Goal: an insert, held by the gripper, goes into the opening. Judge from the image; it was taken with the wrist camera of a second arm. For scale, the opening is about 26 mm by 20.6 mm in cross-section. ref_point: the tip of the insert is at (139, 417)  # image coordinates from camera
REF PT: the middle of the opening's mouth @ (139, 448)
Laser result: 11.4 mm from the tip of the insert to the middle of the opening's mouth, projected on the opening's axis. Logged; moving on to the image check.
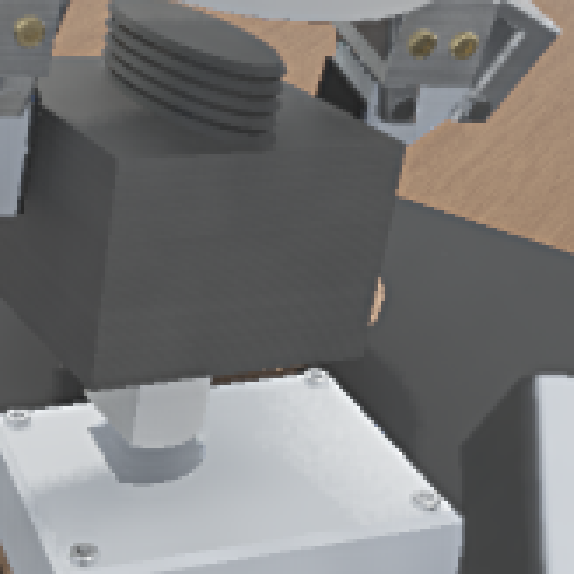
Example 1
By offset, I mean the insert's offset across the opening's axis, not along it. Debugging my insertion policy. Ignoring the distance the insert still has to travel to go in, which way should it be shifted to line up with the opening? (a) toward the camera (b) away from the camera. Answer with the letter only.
b

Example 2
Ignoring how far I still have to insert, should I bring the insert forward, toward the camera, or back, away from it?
I should bring it back.

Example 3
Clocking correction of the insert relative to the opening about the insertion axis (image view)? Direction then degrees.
CW 9 deg

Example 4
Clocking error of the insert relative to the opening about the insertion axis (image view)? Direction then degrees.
CCW 9 deg

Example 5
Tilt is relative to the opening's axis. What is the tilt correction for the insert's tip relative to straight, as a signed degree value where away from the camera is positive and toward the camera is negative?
+2°

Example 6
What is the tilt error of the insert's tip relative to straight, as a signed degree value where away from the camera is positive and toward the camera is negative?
-2°

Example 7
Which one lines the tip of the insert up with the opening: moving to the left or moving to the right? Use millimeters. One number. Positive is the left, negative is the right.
0

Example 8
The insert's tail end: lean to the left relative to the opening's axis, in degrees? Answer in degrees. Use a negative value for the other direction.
-5

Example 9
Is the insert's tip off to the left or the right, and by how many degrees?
The left, 5°
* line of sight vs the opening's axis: 59 degrees
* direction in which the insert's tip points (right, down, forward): [-0.10, 0.90, 0.43]
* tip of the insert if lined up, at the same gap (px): (140, 400)
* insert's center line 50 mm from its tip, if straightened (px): (146, 177)
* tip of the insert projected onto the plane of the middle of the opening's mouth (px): (138, 466)
